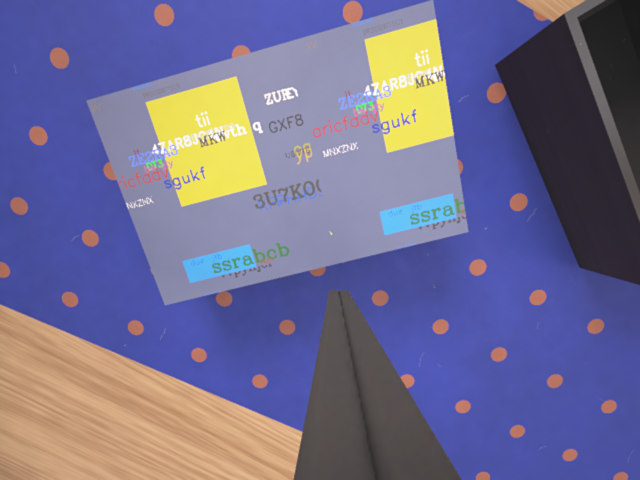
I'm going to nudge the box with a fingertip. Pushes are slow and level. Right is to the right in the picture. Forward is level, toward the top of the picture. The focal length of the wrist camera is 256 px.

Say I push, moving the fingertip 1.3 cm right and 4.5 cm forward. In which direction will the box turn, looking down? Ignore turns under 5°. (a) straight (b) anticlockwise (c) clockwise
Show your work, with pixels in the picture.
The push goes from (338, 299) to (365, 215).
In the picture, it goes mostly up.
The center of mass is at (289, 172). Projected to the push's height, it's at (286, 169).
The push's line passes right of the center of mass.
Pushing up, right of the center of mass, turns it counterclockwise.
Answer: b

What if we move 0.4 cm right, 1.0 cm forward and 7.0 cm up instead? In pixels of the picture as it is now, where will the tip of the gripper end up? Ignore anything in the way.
(372, 374)
